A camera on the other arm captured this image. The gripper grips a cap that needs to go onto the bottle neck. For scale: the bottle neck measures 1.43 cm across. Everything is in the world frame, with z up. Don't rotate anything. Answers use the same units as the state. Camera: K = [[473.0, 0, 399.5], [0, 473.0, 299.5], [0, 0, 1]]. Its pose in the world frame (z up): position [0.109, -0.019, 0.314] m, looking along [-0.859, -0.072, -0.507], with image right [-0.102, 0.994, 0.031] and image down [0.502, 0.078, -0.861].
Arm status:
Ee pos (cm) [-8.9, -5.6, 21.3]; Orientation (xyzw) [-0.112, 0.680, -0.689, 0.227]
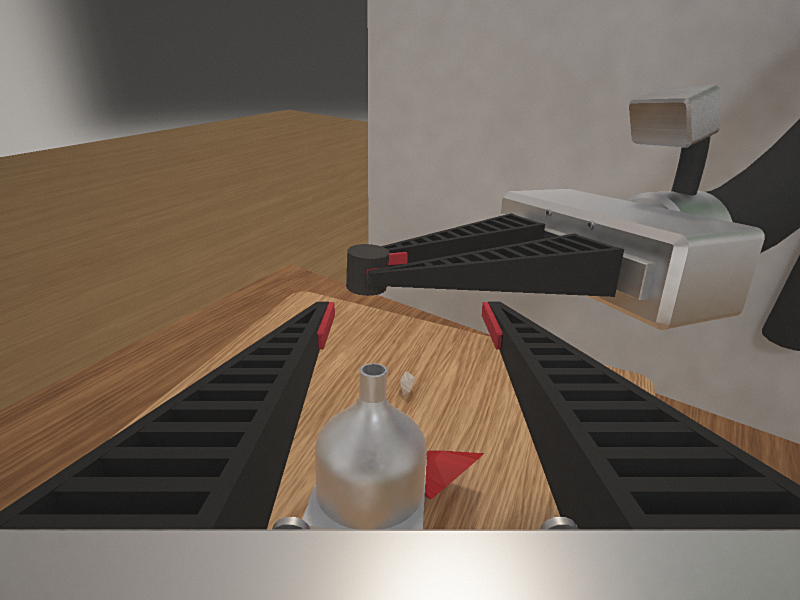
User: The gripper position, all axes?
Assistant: [-8.9, -5.6, 21.3]

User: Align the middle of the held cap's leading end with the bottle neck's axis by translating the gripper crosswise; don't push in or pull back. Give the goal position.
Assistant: [-8.7, -5.1, 21.3]

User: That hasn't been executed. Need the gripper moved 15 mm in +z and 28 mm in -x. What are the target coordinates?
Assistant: [-11.7, -5.6, 22.8]
